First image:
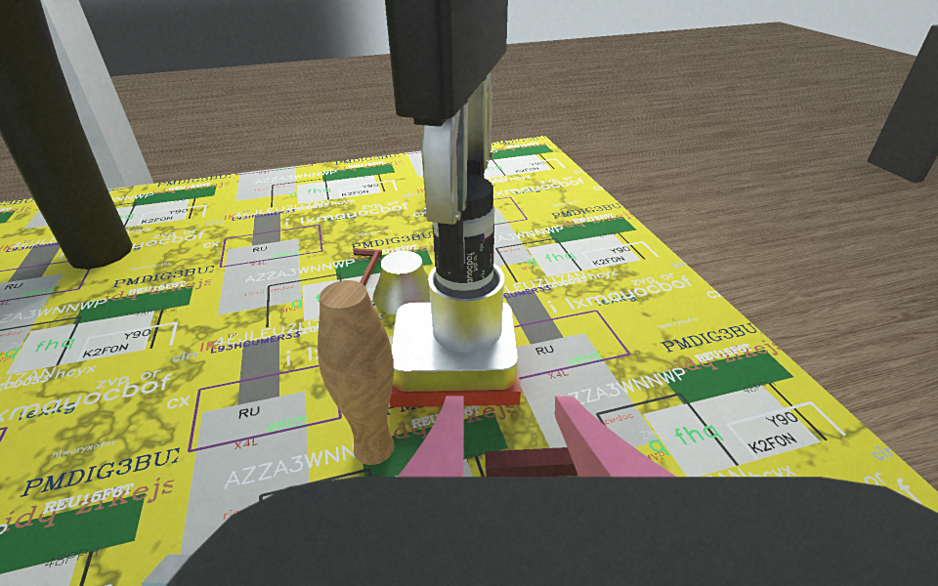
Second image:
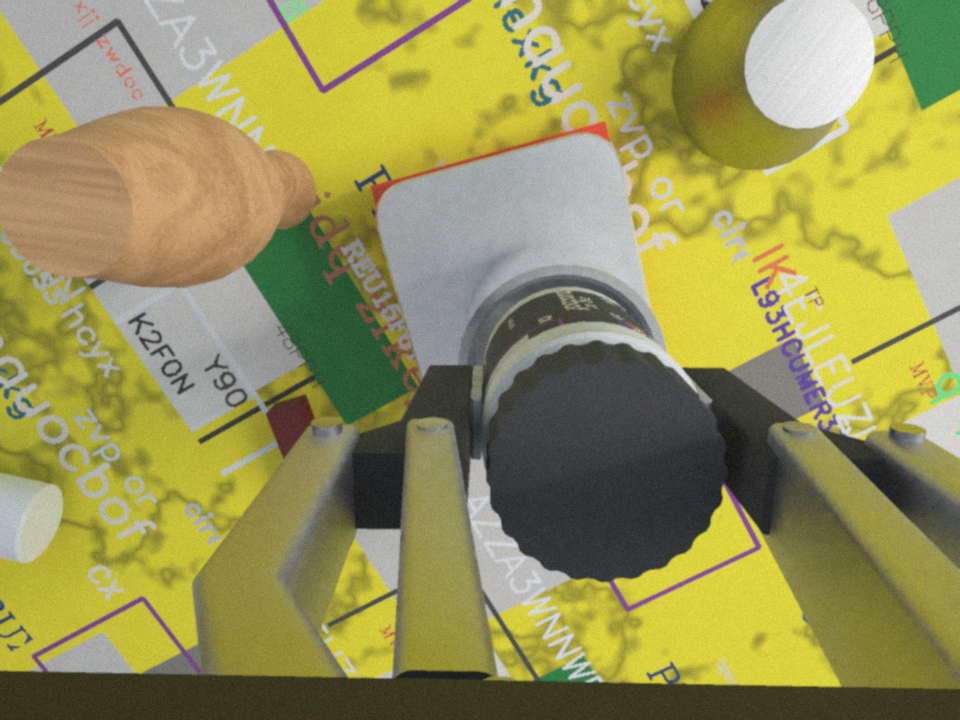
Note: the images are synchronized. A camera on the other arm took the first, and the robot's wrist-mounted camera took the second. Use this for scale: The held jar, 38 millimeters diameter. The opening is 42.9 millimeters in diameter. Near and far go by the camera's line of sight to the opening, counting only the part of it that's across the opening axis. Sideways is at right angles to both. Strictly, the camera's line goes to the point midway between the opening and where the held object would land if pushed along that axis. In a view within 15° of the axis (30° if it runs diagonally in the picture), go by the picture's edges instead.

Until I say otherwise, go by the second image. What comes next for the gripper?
It's lined up and straight, so push it straight in.
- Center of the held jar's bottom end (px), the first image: (464, 275)
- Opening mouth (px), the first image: (466, 277)
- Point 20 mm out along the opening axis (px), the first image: (465, 252)
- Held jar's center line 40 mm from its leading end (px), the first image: (463, 222)
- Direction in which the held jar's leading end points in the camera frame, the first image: [0.02, 0.79, 0.61]
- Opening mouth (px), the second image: (562, 368)
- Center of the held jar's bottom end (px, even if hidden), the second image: (564, 365)
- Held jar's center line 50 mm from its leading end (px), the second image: (593, 443)
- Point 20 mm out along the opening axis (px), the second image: (571, 394)
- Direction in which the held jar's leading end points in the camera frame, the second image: [0.03, -0.25, 0.97]
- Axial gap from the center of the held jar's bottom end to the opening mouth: 1.4 mm
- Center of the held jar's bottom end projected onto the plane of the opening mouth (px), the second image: (563, 363)
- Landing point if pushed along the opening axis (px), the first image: (464, 277)
